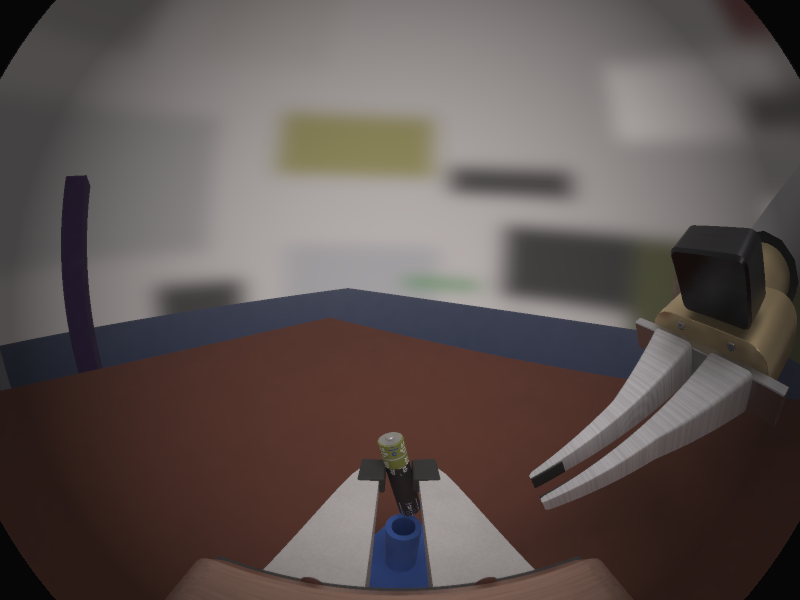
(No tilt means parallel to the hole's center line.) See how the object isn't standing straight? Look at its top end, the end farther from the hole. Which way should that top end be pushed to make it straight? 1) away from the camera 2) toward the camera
2

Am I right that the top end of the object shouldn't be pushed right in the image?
No

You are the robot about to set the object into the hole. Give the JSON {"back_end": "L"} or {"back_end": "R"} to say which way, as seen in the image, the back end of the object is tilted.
{"back_end": "L"}

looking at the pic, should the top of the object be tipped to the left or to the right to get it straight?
right

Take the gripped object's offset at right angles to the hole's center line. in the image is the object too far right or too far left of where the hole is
too far right

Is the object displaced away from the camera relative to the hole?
Yes

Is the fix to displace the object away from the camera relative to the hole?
No

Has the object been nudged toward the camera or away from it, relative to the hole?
Away from it
